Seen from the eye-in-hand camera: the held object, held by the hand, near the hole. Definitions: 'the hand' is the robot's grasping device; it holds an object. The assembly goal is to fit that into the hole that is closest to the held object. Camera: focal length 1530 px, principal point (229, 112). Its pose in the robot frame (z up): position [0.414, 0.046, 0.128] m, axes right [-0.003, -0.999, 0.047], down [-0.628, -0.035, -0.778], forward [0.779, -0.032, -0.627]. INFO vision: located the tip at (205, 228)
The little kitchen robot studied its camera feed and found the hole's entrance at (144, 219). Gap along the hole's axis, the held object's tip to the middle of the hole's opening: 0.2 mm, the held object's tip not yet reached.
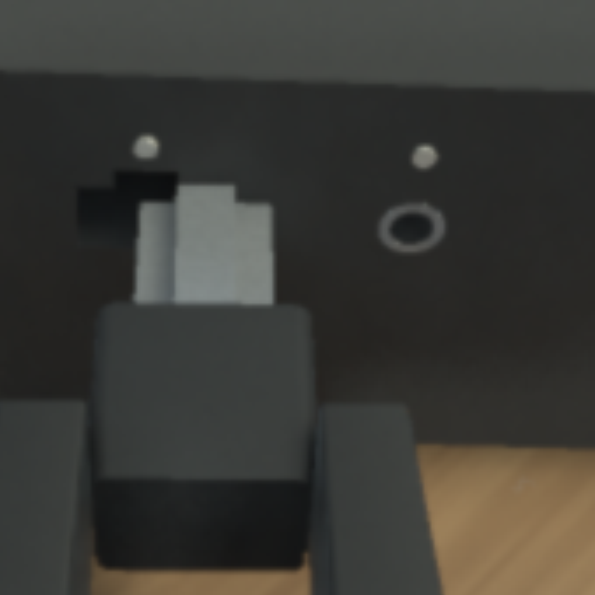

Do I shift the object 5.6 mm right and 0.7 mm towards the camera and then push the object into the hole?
Not yet. That move goes the wrong way. Shift the object 5.6 mm left and 0.7 mm towards the camera. Then guide it straight in.
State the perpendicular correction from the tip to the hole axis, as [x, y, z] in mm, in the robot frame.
[0.0, 5.6, 0.7]
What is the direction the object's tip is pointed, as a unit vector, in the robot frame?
[1.00, 0.00, 0.00]
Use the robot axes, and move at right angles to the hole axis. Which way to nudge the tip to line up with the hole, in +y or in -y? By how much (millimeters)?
+y, 5.6 mm
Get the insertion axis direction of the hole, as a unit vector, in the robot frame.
[1.00, 0.00, 0.00]
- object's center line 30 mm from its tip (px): (201, 498)
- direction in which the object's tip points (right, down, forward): [0.00, -0.63, 0.78]
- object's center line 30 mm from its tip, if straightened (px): (201, 498)
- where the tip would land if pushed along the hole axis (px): (205, 227)
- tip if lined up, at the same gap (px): (144, 220)
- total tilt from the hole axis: 0°
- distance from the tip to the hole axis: 5.6 mm
